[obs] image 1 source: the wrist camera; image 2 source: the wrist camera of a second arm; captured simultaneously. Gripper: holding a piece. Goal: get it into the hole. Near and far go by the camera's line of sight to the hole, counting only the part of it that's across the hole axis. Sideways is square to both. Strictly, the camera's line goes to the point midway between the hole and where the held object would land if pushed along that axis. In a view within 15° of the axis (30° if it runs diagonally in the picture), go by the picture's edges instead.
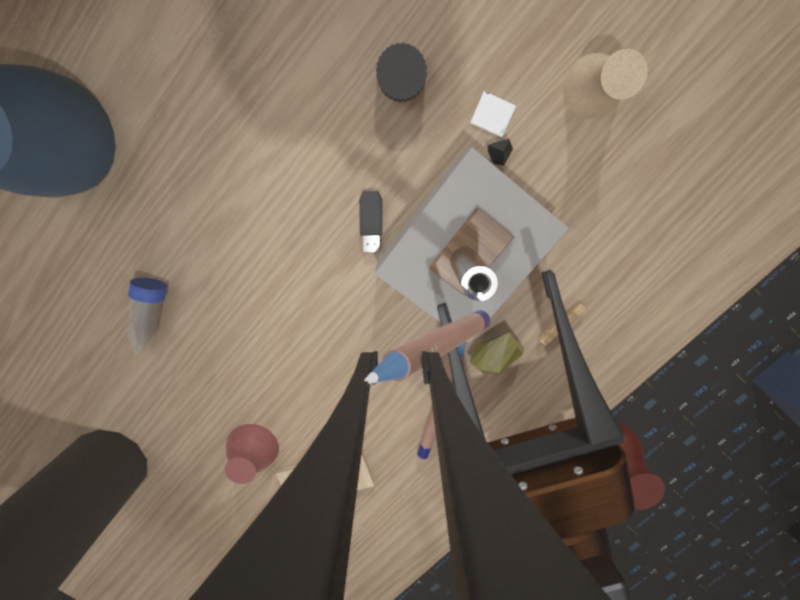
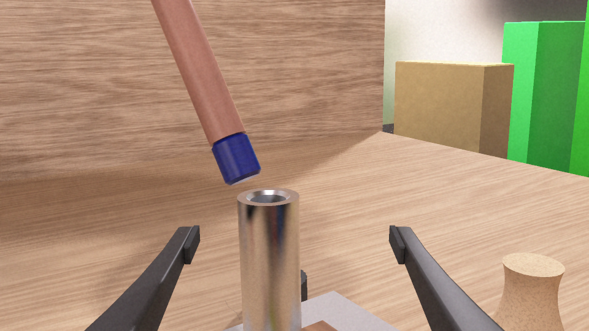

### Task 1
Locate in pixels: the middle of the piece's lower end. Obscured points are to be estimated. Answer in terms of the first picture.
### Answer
(481, 319)
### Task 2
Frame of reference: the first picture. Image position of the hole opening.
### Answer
(479, 284)
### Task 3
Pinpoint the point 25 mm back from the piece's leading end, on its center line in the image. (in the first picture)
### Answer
(466, 327)
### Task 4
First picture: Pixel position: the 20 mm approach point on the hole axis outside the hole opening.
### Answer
(486, 294)
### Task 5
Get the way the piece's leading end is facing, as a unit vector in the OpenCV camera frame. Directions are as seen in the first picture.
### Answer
[0.44, -0.11, 0.89]
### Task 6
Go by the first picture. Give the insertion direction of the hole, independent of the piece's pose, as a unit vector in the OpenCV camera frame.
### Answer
[0.00, -0.30, 0.96]
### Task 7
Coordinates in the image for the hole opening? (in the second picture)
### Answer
(268, 196)
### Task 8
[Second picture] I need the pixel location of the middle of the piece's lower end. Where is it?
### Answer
(245, 179)
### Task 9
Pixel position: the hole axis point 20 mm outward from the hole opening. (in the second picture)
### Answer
(266, 131)
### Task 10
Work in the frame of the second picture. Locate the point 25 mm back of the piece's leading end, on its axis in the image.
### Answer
(210, 96)
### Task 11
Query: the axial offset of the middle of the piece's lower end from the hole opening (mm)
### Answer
9.8
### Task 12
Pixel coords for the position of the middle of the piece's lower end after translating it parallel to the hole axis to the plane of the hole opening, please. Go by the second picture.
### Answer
(246, 214)
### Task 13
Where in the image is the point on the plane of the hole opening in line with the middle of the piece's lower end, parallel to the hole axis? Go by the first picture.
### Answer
(478, 313)
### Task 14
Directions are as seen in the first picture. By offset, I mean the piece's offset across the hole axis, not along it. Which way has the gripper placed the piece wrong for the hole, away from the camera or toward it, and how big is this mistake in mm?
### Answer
Away from the camera, 14.7 mm.
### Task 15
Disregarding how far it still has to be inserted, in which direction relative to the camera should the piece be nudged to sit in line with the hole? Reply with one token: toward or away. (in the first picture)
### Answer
toward
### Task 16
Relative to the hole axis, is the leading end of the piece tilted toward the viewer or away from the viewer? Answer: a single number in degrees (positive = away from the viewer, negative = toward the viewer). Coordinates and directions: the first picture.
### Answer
22
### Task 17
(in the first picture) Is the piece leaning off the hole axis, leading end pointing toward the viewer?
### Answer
No
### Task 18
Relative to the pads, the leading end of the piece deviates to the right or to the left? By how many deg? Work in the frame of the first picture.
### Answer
26° right
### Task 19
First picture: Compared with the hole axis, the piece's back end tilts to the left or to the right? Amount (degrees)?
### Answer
17° left
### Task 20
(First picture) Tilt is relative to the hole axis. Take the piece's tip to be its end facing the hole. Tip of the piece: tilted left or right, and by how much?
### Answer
Right by 17°
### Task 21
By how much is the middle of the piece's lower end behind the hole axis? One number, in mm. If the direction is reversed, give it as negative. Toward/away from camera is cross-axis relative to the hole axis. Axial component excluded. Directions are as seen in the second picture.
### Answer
-15.7
